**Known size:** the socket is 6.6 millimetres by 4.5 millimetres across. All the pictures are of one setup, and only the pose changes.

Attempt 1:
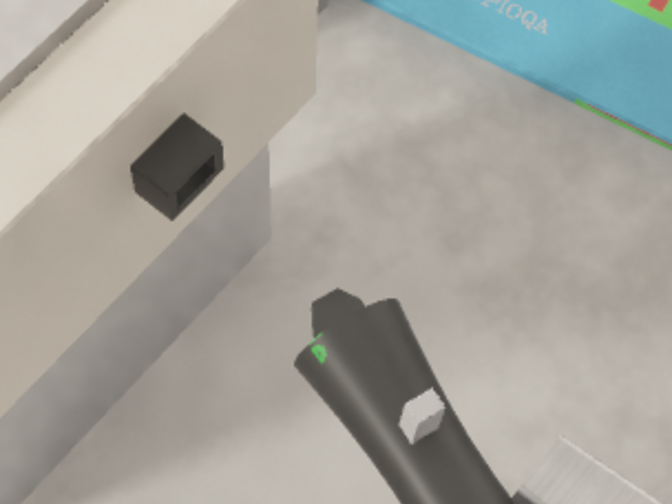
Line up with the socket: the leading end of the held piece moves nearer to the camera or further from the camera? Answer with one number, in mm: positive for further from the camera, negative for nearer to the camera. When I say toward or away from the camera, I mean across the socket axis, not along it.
3

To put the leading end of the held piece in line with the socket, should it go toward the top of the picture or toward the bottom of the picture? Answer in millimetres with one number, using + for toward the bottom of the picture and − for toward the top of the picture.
-2

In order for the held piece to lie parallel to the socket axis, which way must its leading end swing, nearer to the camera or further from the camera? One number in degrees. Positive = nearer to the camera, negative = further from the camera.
4

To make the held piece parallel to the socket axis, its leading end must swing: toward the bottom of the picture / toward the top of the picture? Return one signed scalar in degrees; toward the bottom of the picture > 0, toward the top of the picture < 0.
18

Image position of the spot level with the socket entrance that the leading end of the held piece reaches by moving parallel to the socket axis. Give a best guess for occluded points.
(181, 187)

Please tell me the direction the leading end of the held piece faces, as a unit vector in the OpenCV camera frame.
[-0.53, -0.78, 0.34]

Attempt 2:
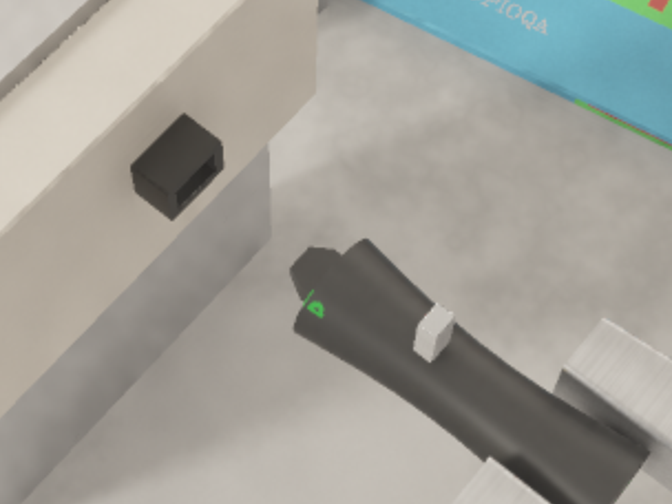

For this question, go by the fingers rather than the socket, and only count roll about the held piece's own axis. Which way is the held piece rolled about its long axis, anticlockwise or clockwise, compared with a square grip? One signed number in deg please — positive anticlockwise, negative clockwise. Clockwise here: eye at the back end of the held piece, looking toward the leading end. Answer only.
0

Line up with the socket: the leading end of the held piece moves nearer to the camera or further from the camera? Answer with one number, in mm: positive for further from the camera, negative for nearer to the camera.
0

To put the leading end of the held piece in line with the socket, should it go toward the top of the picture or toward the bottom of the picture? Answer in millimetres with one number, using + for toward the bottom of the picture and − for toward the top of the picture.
0

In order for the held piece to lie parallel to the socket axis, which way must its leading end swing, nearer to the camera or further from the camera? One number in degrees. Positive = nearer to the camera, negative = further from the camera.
0

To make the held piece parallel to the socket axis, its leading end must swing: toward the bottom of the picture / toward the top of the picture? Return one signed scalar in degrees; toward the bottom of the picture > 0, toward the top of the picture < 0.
0

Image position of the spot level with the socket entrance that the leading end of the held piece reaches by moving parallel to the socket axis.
(196, 181)

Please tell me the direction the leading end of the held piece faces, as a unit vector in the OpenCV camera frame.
[-0.77, -0.57, 0.27]

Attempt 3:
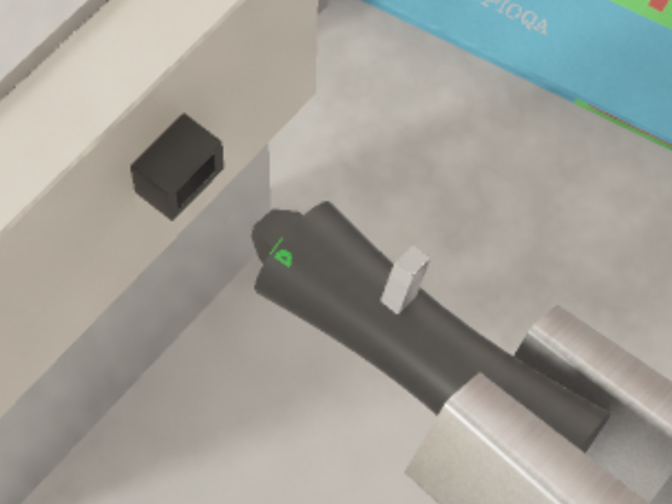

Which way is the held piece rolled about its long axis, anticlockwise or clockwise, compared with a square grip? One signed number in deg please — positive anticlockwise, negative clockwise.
21

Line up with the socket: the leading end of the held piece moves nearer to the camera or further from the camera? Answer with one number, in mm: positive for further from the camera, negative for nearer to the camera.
2

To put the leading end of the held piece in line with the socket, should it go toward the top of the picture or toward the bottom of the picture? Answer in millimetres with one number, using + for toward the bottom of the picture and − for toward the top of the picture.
1

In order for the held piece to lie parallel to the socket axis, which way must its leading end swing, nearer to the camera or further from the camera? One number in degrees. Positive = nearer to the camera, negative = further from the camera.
0

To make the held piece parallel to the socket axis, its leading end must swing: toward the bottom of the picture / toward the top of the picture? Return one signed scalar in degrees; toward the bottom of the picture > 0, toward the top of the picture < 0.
0

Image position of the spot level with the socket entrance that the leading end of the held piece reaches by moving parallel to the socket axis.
(195, 171)

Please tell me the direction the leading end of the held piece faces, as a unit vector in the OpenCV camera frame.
[-0.77, -0.58, 0.27]

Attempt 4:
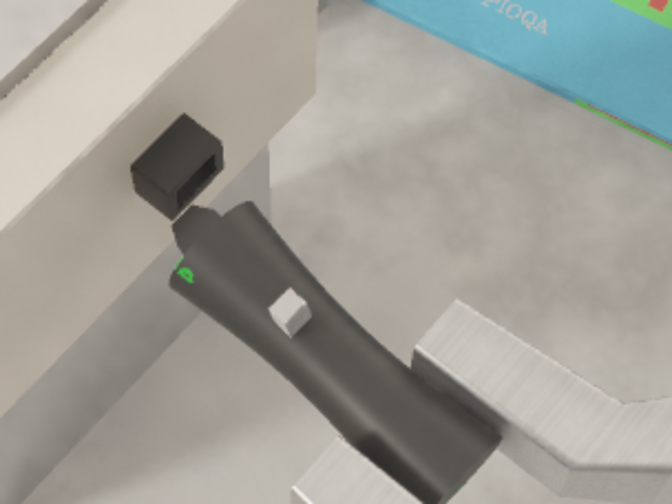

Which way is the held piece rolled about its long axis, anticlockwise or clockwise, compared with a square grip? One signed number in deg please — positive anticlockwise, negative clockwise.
12

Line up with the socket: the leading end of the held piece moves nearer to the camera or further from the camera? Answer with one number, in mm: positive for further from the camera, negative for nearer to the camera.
1

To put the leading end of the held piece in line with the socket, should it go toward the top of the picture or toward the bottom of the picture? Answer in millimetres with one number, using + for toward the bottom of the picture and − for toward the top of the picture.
-4

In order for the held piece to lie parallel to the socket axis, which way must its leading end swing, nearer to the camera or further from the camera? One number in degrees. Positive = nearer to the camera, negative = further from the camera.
-2

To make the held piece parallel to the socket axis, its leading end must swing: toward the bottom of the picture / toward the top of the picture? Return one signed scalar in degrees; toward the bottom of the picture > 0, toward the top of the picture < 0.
6

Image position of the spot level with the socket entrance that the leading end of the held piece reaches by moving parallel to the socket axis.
(171, 207)

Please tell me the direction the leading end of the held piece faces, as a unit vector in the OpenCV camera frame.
[-0.72, -0.66, 0.24]

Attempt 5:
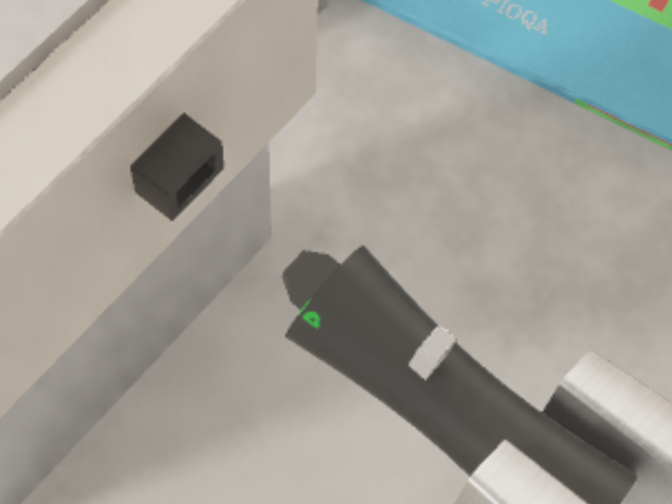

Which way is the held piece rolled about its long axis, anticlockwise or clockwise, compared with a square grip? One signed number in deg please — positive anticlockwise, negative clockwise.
28

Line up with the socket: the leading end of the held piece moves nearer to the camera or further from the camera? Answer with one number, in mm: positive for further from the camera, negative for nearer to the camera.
3

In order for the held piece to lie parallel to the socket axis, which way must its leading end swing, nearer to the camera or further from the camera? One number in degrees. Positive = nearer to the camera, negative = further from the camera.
-7

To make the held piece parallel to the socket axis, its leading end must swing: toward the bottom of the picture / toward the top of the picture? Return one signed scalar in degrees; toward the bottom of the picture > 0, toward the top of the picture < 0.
3

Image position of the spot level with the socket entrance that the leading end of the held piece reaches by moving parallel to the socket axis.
(185, 181)

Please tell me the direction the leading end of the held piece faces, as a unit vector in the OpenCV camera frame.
[-0.76, -0.63, 0.15]

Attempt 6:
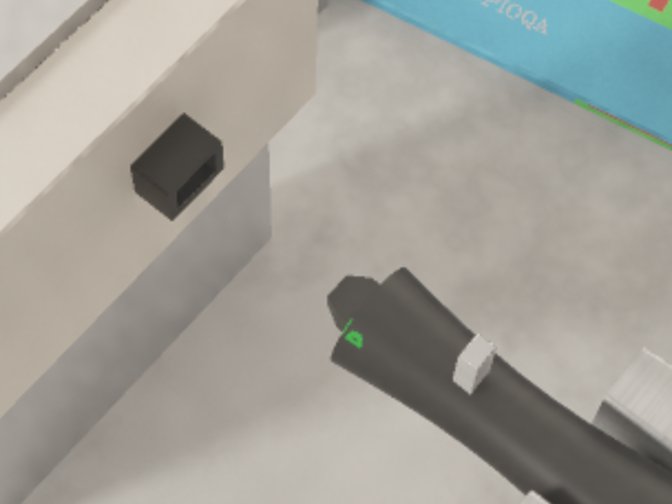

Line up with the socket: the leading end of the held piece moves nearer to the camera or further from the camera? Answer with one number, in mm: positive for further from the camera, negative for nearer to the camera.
0

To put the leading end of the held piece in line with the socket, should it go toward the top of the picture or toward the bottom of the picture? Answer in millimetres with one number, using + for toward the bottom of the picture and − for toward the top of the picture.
0

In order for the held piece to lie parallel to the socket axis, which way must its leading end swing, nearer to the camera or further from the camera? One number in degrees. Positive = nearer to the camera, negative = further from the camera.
0

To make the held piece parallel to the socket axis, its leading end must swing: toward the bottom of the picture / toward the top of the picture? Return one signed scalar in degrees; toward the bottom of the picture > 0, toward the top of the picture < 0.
0

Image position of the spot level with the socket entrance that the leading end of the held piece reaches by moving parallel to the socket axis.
(196, 181)

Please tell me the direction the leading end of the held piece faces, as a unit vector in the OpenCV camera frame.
[-0.77, -0.58, 0.27]

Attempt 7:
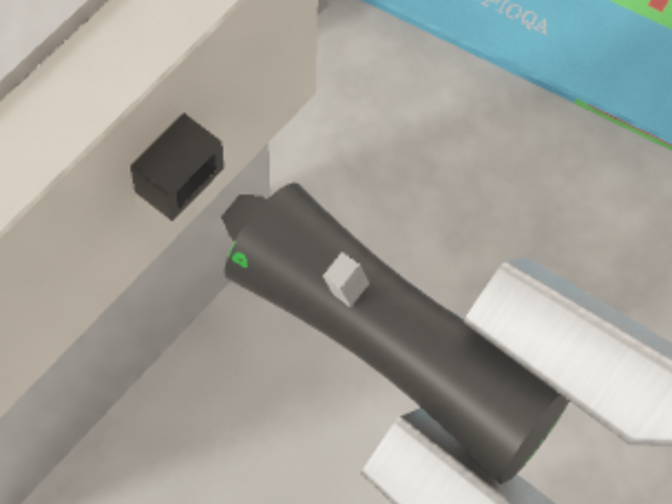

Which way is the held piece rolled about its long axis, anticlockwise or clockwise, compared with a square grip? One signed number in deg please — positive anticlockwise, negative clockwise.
-22

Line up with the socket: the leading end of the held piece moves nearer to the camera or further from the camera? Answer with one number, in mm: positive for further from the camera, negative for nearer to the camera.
0

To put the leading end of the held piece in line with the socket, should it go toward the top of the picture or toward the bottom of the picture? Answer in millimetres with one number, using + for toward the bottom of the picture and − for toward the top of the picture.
0

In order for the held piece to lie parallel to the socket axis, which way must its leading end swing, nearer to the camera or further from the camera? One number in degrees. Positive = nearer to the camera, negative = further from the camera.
3

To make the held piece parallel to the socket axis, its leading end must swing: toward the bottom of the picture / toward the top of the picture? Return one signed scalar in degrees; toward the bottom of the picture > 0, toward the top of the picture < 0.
-1

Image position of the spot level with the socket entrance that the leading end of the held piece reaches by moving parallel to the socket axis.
(196, 181)

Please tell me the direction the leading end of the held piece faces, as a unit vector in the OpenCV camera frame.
[-0.77, -0.54, 0.33]

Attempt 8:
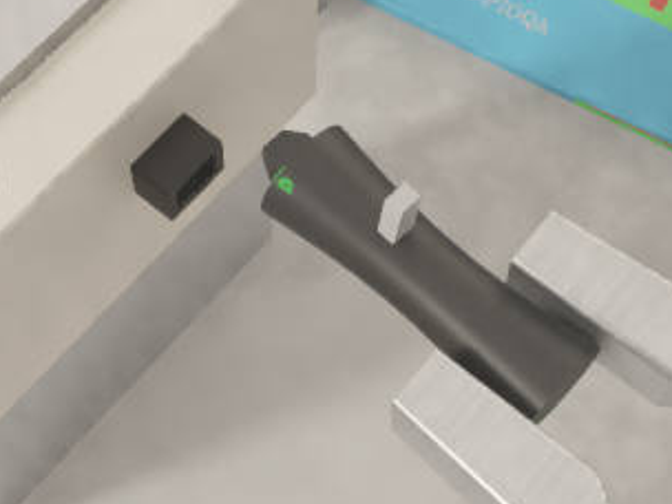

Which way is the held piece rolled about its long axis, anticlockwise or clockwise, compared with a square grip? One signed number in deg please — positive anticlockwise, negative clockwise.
-7

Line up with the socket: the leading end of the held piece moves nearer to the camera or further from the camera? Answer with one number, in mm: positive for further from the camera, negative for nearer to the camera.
0

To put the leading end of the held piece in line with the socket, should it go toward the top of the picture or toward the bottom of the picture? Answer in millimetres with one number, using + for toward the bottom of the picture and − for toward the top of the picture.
9

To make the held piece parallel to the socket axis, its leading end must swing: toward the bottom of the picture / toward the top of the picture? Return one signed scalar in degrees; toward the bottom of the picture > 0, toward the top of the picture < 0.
4

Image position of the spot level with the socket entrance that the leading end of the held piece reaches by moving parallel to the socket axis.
(243, 120)

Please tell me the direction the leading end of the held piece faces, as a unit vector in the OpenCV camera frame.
[-0.73, -0.63, 0.27]
